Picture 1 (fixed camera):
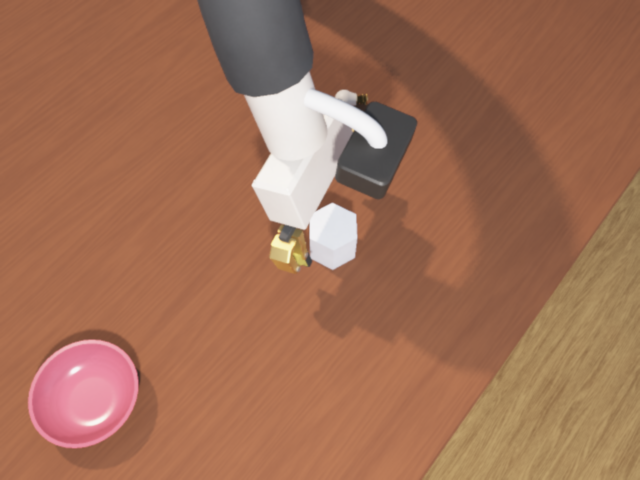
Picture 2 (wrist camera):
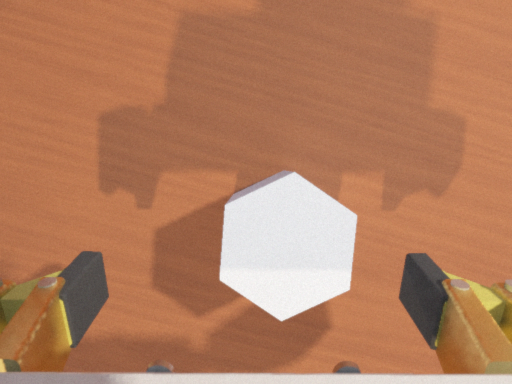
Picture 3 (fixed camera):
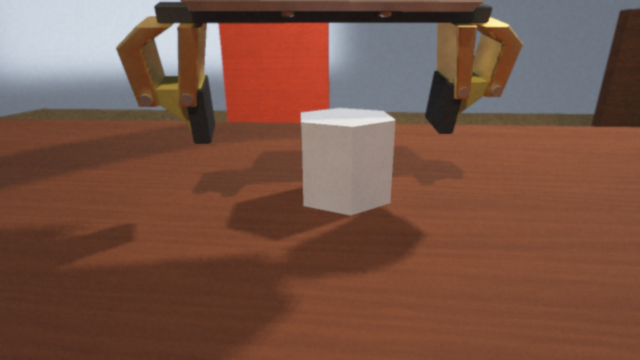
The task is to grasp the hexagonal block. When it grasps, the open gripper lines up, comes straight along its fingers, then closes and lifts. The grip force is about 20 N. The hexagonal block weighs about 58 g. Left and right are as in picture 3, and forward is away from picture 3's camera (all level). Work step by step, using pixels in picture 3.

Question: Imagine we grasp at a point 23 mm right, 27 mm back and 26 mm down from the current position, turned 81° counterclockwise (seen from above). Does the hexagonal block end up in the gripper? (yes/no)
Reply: Open fingertips: (407, 279) and (370, 168)
Their height above the table: 11 mm
Way in: a finger hits the hexagonal block at (384, 112).
Answer: no
